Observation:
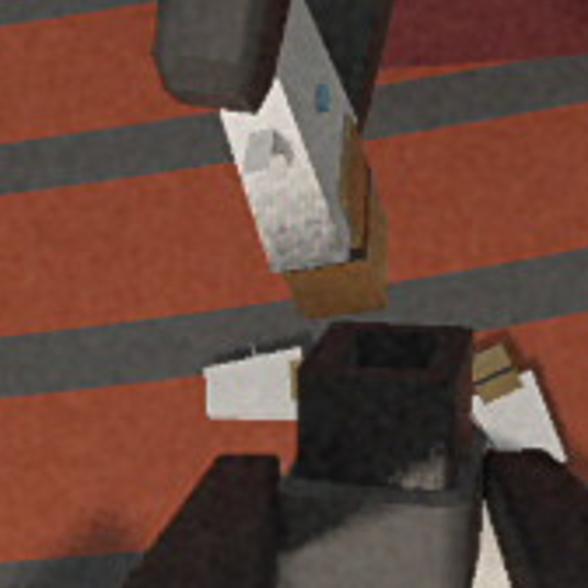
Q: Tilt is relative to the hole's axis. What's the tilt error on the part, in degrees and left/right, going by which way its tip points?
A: 15° right

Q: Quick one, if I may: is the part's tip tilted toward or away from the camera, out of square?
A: Away

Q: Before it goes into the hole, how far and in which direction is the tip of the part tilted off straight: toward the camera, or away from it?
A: 31° away from the camera

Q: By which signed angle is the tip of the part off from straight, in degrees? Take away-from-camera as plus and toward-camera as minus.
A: +31°

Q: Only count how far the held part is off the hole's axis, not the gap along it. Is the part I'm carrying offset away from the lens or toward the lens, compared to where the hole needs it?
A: It's offset toward the lens.

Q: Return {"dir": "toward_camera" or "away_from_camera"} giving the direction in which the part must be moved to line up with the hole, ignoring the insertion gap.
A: {"dir": "away_from_camera"}

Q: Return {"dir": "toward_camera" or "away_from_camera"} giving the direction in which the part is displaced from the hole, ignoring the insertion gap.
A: {"dir": "toward_camera"}

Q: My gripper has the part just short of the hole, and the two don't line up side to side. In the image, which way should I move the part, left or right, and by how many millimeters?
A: Right, 3.7 mm

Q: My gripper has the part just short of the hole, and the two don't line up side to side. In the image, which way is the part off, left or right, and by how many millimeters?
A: Left, 3.7 mm

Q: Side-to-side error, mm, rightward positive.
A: -3.7 mm

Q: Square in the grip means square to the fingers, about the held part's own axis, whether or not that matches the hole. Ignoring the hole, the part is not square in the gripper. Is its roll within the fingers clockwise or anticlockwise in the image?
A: Clockwise

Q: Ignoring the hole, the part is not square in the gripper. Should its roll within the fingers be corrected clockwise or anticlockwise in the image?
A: Anticlockwise

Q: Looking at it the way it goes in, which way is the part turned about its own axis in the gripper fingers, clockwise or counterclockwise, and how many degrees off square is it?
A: 7° clockwise
